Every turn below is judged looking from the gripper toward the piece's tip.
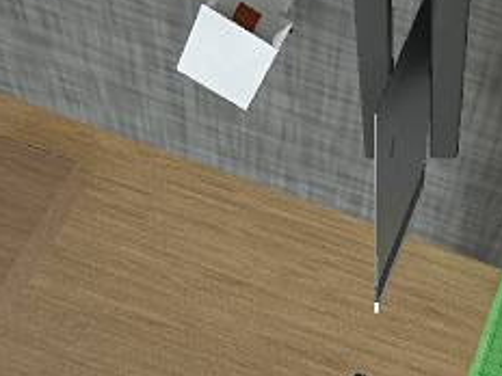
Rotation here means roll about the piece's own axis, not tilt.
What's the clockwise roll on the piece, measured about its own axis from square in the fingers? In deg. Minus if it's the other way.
19
